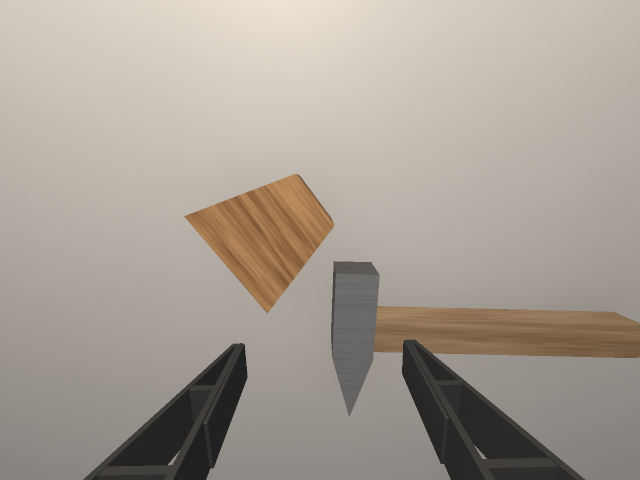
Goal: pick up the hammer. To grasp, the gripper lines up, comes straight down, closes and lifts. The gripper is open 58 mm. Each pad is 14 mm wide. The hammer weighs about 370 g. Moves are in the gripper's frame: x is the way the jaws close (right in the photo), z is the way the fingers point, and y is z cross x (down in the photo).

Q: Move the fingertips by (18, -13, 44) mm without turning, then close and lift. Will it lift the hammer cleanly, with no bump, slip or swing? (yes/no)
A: no

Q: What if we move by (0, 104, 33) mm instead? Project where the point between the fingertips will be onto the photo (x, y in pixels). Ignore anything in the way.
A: (327, 479)
